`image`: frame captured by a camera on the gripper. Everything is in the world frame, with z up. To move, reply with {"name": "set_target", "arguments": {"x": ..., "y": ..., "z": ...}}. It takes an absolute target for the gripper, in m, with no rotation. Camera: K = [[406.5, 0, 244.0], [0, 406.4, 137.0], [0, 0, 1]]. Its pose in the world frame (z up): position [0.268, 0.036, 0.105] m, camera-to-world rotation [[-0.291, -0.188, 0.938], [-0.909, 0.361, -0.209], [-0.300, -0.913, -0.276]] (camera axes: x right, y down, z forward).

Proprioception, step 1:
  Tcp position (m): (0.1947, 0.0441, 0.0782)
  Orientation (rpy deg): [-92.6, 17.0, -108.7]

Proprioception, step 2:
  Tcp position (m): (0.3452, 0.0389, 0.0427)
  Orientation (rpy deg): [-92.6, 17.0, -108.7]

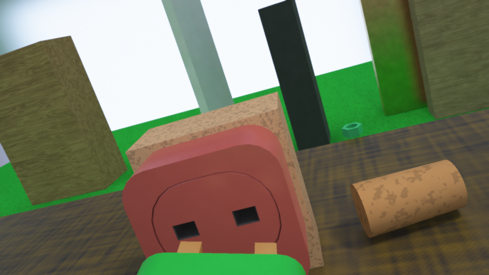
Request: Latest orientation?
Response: [-92.6, 17.0, -108.7]
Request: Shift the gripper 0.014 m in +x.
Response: {"name": "set_target", "arguments": {"x": 0.3592, "y": 0.0389, "z": 0.0427}}
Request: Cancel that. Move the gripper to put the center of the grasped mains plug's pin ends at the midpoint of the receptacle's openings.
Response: {"name": "set_target", "arguments": {"x": 0.3654, "y": 0.0386, "z": 0.0416}}
